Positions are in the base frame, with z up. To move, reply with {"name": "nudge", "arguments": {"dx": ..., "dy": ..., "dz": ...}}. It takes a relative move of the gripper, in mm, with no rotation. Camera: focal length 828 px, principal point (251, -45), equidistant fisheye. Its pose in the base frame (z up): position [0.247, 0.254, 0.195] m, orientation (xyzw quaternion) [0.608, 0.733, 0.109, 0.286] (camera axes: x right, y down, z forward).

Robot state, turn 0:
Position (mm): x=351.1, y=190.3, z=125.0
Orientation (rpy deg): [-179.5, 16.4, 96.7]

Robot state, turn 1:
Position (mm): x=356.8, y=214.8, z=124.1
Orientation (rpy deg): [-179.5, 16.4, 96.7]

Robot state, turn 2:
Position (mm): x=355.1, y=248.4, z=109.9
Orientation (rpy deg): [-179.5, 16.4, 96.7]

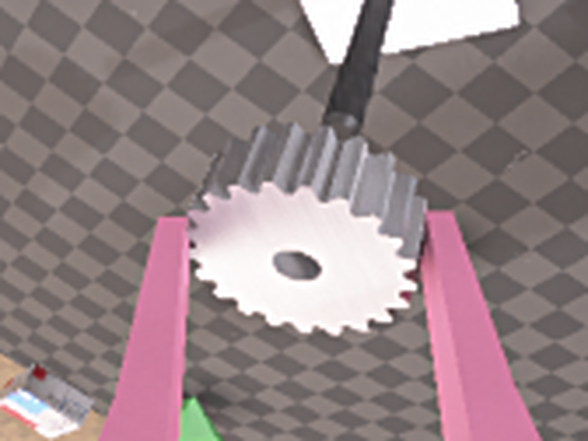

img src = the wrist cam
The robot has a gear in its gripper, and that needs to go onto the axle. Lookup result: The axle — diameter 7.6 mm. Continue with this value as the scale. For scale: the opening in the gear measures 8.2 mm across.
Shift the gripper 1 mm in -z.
{"name": "nudge", "arguments": {"dx": 0.0, "dy": 0.0, "dz": -1.0}}
